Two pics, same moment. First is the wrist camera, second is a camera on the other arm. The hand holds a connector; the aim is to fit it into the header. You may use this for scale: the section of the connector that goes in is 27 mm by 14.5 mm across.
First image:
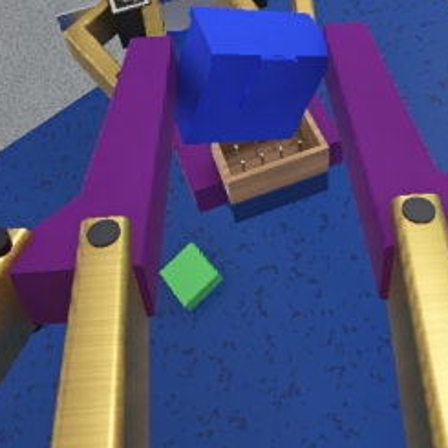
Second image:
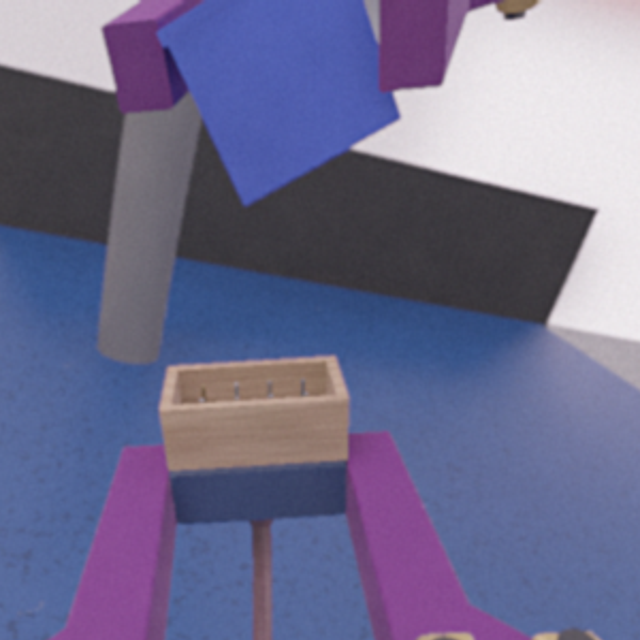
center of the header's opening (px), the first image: x=267, y=141
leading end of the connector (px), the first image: x=229, y=119
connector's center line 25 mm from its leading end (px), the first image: x=263, y=35
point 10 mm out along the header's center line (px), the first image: x=265, y=119
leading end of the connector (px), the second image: x=317, y=158
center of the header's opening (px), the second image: x=252, y=381
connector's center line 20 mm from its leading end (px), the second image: x=263, y=25
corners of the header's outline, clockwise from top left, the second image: x=177, y=370, x=326, y=360, x=336, y=395, x=171, y=405
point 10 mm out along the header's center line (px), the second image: x=249, y=326
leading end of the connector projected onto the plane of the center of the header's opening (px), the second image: x=317, y=347
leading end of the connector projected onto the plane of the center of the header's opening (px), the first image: x=242, y=194

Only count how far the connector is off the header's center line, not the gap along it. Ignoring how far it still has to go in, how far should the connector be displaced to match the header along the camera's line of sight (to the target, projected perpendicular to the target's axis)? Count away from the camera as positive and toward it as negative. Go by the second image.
-14.9 mm

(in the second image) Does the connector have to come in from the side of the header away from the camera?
Yes

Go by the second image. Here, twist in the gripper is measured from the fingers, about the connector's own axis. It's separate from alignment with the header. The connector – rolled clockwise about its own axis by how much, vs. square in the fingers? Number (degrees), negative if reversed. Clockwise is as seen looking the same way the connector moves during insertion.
-18

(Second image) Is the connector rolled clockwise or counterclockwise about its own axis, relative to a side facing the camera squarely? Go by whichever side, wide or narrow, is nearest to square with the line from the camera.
counterclockwise

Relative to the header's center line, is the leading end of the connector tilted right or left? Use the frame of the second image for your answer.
right

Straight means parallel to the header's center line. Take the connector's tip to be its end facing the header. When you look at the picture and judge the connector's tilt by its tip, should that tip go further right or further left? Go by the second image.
The tip should go further left.

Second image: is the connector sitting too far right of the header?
yes

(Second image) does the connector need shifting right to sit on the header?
no
